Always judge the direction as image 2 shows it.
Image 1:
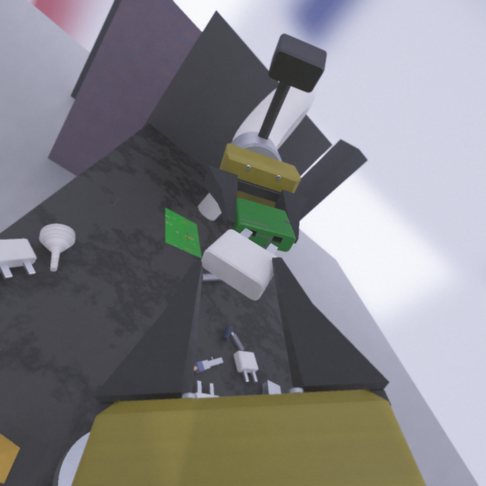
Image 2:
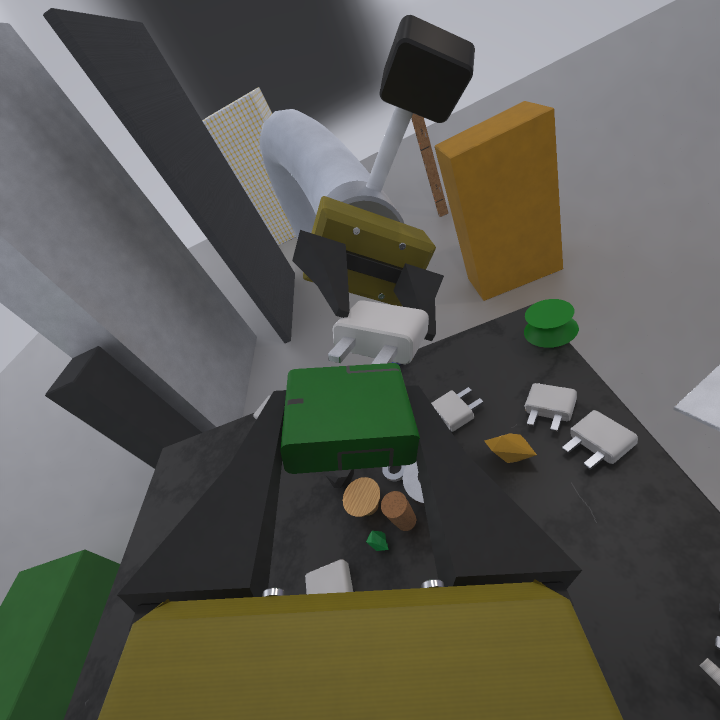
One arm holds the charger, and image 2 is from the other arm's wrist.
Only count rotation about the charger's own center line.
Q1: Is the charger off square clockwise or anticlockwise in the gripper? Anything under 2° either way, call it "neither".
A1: anticlockwise

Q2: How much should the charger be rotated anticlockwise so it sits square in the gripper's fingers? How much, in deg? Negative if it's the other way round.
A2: -23
